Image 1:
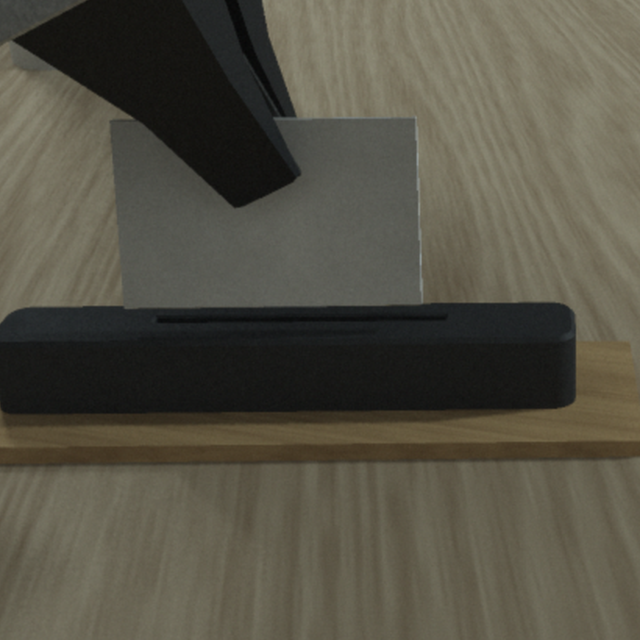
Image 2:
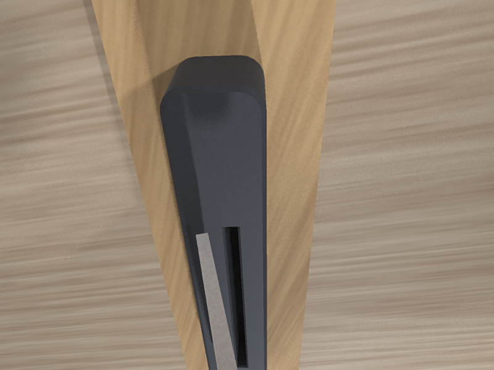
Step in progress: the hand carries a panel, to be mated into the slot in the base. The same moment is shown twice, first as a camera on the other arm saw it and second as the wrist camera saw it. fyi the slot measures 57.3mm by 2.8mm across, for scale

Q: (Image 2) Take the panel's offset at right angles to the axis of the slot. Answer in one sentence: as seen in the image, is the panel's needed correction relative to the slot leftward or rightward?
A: Its needed correction is rightward.
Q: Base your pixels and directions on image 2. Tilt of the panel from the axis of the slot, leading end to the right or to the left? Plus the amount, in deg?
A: Left, 14°
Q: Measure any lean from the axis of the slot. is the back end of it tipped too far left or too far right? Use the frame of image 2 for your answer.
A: right
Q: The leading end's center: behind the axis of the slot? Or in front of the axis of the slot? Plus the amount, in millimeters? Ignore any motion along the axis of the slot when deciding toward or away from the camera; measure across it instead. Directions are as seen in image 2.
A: In front, 3.1 mm
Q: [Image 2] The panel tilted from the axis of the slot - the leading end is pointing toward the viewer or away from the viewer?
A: Away
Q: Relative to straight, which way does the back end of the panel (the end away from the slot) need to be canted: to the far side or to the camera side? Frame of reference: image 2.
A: Far side
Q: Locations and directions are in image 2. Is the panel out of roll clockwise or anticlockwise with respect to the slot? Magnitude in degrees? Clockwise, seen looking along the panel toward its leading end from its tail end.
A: 0°
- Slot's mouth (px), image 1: (300, 317)
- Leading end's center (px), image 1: (274, 306)
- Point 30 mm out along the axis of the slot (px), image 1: (286, 172)
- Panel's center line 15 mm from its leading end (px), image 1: (270, 228)
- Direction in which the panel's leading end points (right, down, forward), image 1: [0.01, 0.98, 0.19]
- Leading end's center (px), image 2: (214, 319)
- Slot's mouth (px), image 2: (237, 310)
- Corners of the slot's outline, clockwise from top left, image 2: (224, 228), (237, 228), (246, 366), (237, 366)
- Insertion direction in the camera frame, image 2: [0.02, -0.60, 0.80]
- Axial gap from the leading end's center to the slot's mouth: 4.9 mm
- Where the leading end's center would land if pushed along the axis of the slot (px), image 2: (216, 301)
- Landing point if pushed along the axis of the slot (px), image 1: (276, 329)
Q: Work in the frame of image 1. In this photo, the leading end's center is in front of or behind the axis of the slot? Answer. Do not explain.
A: In front
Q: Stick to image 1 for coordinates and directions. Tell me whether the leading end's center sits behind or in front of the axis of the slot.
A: In front
